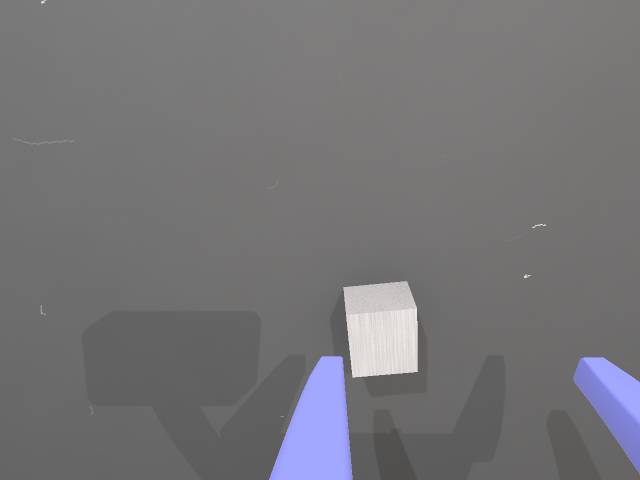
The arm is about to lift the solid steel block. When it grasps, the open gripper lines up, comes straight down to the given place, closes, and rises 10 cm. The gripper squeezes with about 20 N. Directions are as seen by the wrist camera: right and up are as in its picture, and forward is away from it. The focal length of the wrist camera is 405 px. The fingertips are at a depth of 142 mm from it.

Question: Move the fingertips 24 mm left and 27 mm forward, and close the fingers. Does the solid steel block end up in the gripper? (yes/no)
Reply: no

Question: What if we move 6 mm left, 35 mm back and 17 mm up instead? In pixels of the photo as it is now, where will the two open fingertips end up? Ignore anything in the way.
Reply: (327, 343) and (638, 344)
